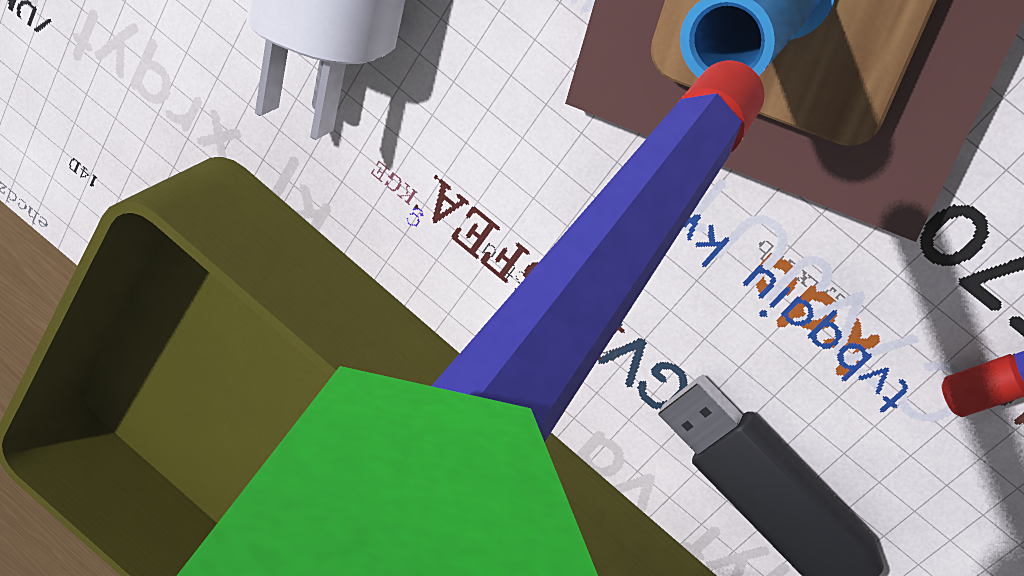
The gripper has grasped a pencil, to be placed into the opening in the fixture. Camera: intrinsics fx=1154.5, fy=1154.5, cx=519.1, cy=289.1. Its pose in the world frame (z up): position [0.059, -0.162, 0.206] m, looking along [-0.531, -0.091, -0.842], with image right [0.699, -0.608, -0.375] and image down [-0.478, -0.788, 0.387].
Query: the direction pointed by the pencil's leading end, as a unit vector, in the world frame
[0.00, 0.03, -1.00]
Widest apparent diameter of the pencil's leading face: 51 px
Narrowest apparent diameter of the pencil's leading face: 49 px
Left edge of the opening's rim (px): (693, 38)
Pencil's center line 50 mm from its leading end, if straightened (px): (595, 242)
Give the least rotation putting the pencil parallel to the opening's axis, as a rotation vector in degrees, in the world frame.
[-2, 0, 0]
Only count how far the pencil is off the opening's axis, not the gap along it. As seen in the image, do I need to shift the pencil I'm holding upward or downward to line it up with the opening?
upward
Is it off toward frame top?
No
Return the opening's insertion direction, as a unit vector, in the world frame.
[0.00, 0.00, -1.00]
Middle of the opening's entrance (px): (726, 40)
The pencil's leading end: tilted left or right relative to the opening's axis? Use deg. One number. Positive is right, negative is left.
-1
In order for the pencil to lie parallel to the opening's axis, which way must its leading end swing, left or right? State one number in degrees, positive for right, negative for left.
1
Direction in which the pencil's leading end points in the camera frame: [0.36, -0.41, 0.84]
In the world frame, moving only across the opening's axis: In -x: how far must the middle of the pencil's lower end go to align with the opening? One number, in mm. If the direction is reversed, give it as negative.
2.3
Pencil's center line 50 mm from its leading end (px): (606, 258)
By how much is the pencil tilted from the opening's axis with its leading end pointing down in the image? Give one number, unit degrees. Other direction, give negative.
-1
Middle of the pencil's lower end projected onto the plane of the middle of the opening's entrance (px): (761, 59)
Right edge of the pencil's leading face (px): (757, 94)
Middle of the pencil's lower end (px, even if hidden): (731, 92)
